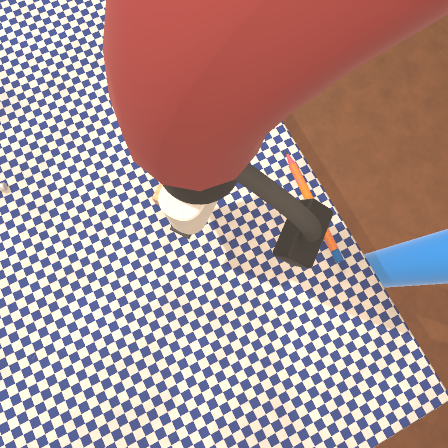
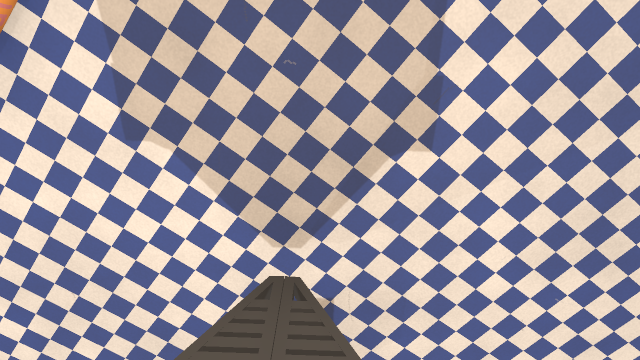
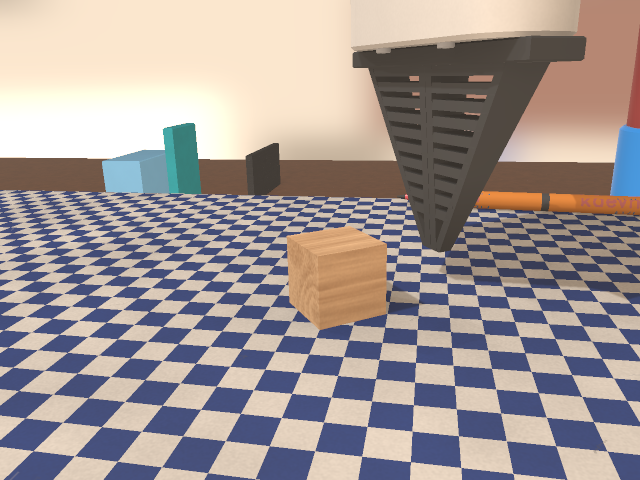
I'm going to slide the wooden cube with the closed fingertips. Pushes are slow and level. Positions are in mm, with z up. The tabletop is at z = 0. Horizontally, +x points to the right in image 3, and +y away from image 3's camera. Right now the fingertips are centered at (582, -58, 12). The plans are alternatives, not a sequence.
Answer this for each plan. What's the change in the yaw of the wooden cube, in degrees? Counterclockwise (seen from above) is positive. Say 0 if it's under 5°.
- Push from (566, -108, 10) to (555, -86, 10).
26
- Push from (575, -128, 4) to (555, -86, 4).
32
